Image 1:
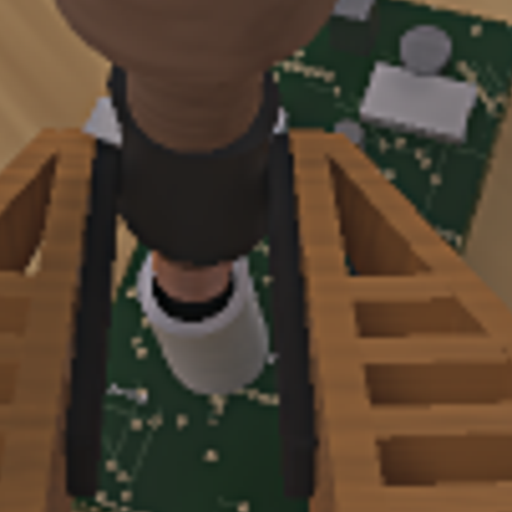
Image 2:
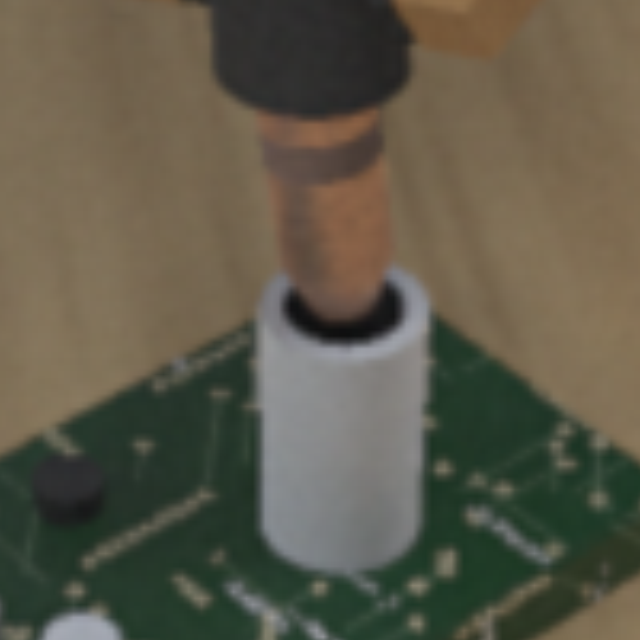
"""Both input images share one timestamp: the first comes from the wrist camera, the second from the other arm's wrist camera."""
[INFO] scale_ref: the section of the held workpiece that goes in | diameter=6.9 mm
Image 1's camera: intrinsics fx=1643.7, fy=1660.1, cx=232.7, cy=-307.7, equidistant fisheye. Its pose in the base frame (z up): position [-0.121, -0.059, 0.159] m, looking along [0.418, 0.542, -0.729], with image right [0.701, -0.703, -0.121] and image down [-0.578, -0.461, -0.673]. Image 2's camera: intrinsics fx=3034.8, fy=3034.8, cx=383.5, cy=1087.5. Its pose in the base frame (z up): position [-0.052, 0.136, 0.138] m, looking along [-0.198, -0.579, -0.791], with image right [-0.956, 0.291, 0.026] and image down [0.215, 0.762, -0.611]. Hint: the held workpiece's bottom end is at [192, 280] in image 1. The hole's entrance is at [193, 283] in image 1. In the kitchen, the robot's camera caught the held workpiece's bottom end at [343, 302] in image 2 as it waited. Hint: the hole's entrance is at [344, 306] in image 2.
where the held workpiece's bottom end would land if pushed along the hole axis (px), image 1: [193, 282]
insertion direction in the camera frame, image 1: [0.12, 0.67, 0.73]
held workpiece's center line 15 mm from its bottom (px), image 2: [312, 74]

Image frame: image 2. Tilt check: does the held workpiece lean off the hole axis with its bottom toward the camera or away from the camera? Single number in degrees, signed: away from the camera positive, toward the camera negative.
-3

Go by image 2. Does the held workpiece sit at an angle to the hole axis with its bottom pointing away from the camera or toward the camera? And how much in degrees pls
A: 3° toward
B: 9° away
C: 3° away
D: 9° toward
A

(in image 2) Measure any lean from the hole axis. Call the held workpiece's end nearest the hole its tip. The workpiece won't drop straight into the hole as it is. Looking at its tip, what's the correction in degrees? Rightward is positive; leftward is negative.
-8°

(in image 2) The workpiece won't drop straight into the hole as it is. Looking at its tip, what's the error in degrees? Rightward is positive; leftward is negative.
+8°
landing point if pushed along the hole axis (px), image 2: [343, 308]
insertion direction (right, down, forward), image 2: [-0.03, 0.61, 0.79]

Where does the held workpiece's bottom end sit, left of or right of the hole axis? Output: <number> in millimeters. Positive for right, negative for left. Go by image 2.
0.0
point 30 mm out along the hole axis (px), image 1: [136, 129]
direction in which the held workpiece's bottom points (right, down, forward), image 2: [0.11, 0.65, 0.75]
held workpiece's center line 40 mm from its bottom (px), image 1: [194, 50]
